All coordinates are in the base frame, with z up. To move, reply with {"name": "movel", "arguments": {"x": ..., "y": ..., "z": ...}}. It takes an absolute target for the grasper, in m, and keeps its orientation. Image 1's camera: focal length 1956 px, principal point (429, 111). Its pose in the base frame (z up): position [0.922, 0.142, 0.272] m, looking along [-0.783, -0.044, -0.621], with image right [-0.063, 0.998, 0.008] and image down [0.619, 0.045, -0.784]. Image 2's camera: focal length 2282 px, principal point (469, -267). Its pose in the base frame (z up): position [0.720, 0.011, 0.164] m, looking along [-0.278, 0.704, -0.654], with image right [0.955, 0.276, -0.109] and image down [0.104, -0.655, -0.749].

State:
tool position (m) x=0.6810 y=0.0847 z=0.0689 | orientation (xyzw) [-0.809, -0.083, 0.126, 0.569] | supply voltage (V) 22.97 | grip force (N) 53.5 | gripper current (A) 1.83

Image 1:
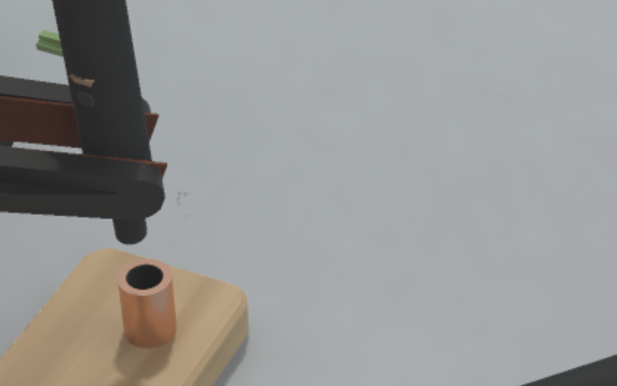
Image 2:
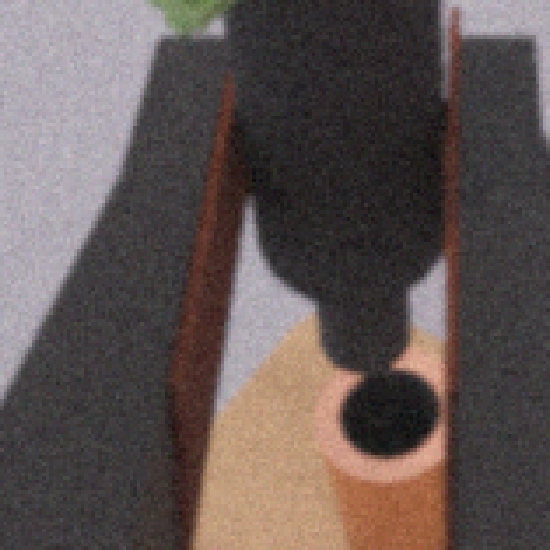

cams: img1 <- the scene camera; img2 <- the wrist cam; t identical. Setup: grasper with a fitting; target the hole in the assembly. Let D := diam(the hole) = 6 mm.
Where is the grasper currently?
x=0.6810 y=0.0847 z=0.0689
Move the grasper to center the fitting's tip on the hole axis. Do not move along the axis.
{"name": "movel", "arguments": {"x": 0.6806, "y": 0.0860, "z": 0.0689}}
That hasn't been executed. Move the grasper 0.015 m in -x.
{"name": "movel", "arguments": {"x": 0.6660, "y": 0.0847, "z": 0.0689}}
